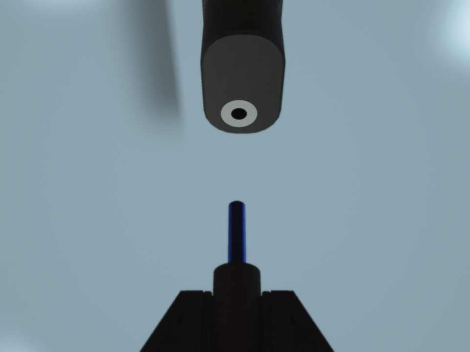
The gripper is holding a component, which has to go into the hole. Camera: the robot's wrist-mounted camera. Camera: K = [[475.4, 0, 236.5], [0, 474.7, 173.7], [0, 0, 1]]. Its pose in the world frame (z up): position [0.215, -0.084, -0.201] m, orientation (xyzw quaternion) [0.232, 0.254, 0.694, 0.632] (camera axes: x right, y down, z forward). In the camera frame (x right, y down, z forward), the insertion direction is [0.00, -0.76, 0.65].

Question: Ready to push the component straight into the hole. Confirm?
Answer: No. Move the component 1 mm to the right and 2 mm away from the viewer. Then guide it straight in.

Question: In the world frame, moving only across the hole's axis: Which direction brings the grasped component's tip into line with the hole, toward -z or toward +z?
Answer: +z

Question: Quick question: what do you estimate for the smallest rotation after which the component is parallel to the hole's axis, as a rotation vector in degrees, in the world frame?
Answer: [0, 0, 0]

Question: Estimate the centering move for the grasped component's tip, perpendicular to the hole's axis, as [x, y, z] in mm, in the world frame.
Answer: [-0.1, 0.5, 2.0]

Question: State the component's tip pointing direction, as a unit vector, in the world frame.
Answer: [1.00, 0.09, -0.01]

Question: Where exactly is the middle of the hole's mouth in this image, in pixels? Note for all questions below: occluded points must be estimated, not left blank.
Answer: [239, 113]

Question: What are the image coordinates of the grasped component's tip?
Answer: [236, 203]

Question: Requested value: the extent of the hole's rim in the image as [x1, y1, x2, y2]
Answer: [231, 107, 246, 119]

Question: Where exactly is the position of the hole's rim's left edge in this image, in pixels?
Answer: [231, 113]

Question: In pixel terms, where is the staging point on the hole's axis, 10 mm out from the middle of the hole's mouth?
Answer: [239, 139]

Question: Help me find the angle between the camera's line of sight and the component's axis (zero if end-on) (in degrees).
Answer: 53.7 deg

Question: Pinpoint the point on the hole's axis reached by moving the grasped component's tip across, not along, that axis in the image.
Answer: [239, 209]

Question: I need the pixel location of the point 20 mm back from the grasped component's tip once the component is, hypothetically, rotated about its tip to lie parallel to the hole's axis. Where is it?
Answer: [236, 281]

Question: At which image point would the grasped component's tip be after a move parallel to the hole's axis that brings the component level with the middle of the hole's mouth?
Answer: [237, 108]

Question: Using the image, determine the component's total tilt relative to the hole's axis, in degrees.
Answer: 0.4 deg
